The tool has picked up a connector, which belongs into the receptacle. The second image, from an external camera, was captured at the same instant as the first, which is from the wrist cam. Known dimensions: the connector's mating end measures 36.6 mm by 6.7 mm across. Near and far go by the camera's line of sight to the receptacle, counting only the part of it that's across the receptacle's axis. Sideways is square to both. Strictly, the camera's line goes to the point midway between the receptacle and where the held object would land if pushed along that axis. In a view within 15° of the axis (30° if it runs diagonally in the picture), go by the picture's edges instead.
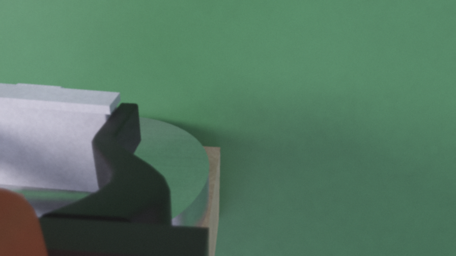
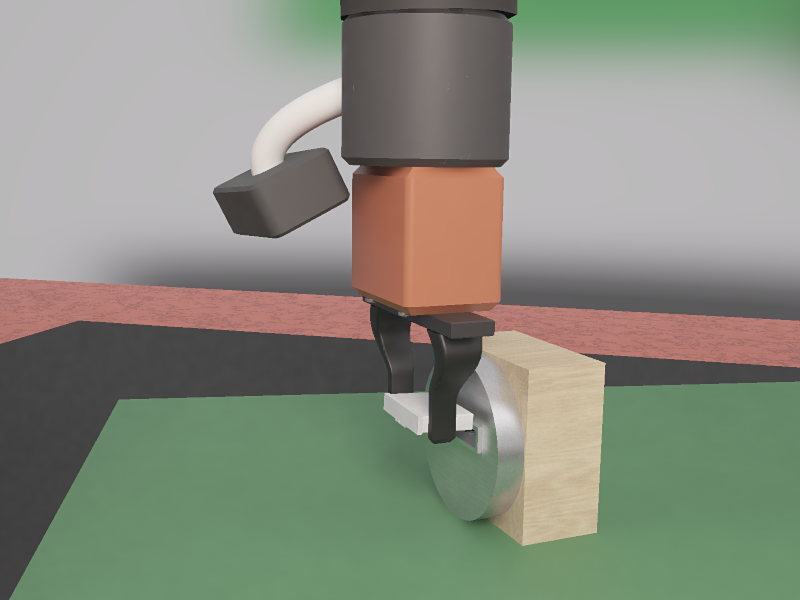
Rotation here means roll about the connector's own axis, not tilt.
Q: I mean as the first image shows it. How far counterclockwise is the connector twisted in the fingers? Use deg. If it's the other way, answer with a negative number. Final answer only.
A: 0

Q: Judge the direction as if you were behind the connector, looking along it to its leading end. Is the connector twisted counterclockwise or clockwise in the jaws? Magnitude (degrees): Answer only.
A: 0°

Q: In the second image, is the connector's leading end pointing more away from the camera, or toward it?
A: Away
